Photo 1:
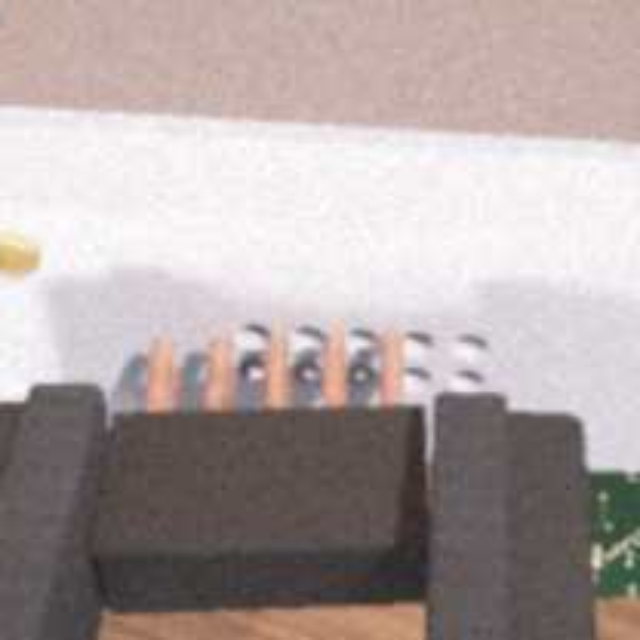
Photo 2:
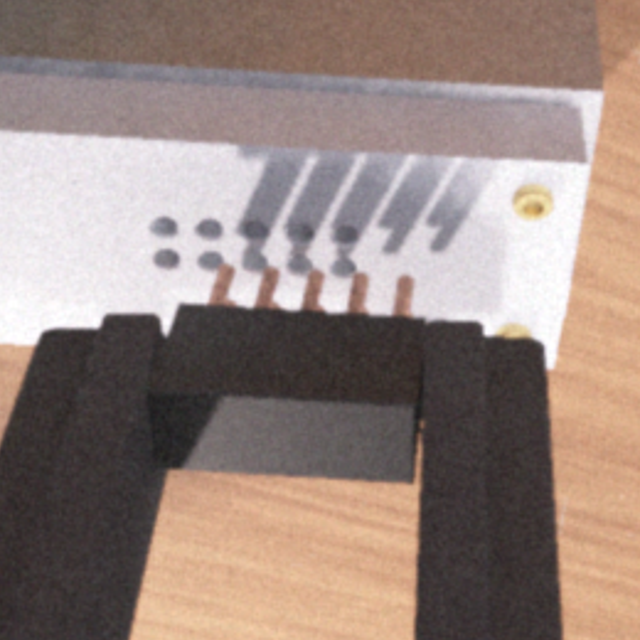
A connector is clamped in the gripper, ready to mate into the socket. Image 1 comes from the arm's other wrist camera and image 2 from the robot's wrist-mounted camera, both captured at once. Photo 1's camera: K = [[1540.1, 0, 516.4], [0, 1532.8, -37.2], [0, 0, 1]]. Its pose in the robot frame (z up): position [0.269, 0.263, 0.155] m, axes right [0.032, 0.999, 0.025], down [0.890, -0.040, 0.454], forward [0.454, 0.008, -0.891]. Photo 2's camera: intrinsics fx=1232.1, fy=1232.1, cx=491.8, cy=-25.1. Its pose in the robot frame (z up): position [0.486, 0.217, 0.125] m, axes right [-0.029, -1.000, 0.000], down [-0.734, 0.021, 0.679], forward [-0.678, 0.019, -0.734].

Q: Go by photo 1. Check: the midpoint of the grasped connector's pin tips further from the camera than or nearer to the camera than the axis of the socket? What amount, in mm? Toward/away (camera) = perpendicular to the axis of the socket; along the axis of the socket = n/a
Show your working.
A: Photo 1: leading end at (279, 355), socket at (361, 359)
Photo 2: leading end at (316, 293), socket at (255, 248)
Let g be the gap along the axis, d the offset away from photo 1's camera, and s the offset to the right in photo 1
s ≈ -7.5 mm
In photo 1 it looks 0.1 mm out along the axis: 0.78 g + 0.63 d + 0.02 s = 0.1
In photo 2 it looks 3.8 mm out along the axis: 0.73 g - 0.69 d + 0.06 s = 3.8
Solving: g = 2.9 mm, d = -3.1 mm
So: 3.1 mm nearer
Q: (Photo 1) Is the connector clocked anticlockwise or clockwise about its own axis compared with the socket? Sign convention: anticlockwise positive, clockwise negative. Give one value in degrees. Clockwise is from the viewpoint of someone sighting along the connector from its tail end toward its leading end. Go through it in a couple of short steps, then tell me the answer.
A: Across its leading end, its midline runs from (156, 357) to (401, 352)
Matched to the socket, that would run from (155, 354) to (401, 355)
So it's rolled about 2° anticlockwise
So: 2
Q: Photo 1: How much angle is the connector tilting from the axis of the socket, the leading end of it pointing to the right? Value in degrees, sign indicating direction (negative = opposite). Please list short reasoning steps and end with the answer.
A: Leading end at (279, 355)
20 mm back along its center line: (266, 565)
If it were straight, that would be at (251, 551)
The difference has a component of 16.0 px to the right
At about 12.38 px/mm, that's 16.0 / 12.38 = 1.3 mm
Its tail end leans asin(1.3 / 20) = 4° that way, so its leading end points to the left
So: -4
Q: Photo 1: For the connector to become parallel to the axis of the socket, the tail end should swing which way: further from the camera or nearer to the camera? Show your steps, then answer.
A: Leading end at (279, 355)
20 mm back along its center line: (266, 565)
If it were straight, that would be at (251, 551)
The difference has a component of 14.8 px further from the camera
At about 6.98 px/mm, that's 14.8 / 6.98 = 2.1 mm
Its tail end leans asin(2.1 / 20) = 6° that way, so its leading end points nearer to the camera
So: Nearer
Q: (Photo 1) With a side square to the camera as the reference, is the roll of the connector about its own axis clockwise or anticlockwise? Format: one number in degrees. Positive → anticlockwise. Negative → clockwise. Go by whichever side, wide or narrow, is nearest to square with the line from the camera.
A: 5
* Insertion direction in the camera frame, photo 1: [-0.01, -0.59, 0.80]
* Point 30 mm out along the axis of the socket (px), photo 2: (209, 482)
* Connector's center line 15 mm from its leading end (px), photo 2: (293, 391)
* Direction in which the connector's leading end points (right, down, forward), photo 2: [0.03, -0.45, 0.89]
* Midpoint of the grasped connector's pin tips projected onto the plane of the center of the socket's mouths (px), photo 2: (319, 273)
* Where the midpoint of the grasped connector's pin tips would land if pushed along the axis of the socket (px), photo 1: (283, 330)
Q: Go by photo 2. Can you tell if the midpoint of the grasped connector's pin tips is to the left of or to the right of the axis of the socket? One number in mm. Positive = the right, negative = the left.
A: 7.7
